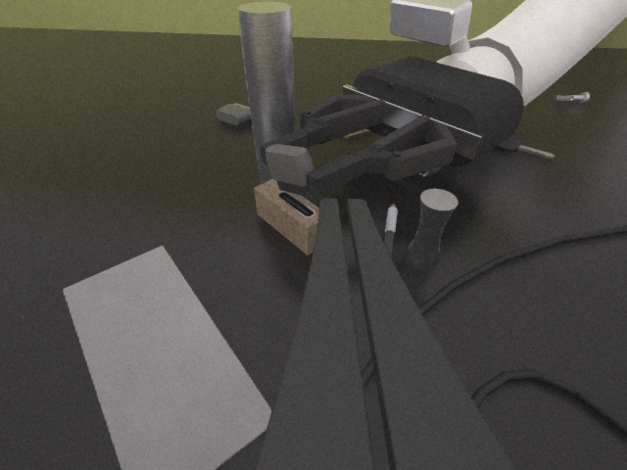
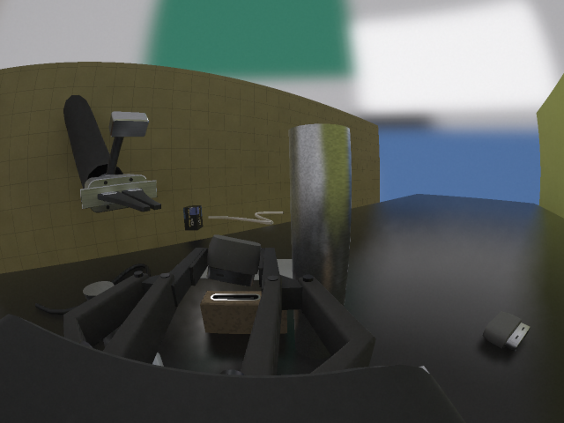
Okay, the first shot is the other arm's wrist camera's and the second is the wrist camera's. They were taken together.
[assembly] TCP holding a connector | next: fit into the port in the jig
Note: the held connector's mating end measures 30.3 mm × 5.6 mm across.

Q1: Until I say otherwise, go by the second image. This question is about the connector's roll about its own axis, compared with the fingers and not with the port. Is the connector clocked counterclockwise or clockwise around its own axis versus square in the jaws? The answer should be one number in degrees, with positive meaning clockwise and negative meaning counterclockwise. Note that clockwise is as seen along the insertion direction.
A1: -8
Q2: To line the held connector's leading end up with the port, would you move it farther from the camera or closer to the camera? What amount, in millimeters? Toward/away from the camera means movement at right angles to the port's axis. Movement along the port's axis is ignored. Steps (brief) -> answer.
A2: The second image: lower end at (229, 281), port at (235, 297)
The first image: lower end at (297, 191), port at (295, 203)
Let g be the gap along the axis, d the offset away from the second image's camera, and s the offset to the right in the second image
s ≈ -2.6 mm
In the second image it looks 10.5 mm out along the axis: 0.88 g + 0.48 d = 10.5
In the first image it looks 7.4 mm out along the axis: 0.79 g - 0.47 d + 0.4 s = 7.4
Solving: g = 11.3 mm, d = 1.1 mm
Answer: closer, 1.1 mm
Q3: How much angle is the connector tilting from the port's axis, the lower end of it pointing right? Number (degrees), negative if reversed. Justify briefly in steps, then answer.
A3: Lower end at (229, 281)
20 mm back along its center line: (234, 252)
If it were straight, that would be at (226, 252)
The difference has a component of 8.1 px right
At about 1.59 px/mm, that's 8.1 / 1.59 = 5.1 mm
Its rear end leans asin(5.1 / 20) = 15° that way, so its lower end points left
Answer: -15
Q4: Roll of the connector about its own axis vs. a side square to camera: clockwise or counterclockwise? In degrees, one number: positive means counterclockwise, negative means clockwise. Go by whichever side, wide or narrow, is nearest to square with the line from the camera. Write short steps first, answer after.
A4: Across its lower end, its midline runs from (206, 277) to (252, 285)
Square to the camera, that would run from (206, 276) to (252, 285)
So it's rolled about 1° counterclockwise
Answer: 1
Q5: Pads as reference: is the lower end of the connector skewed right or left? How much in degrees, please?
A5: left, 13°
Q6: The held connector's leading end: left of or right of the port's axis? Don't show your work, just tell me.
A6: left
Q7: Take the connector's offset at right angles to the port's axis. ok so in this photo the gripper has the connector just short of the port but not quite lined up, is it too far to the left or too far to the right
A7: too far to the left
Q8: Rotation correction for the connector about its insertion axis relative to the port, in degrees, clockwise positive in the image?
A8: +7
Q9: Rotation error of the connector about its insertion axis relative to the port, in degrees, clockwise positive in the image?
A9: -7
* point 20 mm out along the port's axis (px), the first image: (294, 177)
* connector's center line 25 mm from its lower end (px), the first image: (286, 154)
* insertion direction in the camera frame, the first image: [0.00, 0.74, 0.67]
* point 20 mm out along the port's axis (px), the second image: (232, 269)
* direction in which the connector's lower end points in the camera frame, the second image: [-0.21, 0.98, 0.04]
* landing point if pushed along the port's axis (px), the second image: (231, 296)
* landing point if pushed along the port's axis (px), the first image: (297, 206)
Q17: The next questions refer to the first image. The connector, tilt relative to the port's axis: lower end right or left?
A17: right
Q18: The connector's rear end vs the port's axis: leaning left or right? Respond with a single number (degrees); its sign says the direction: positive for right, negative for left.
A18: -13
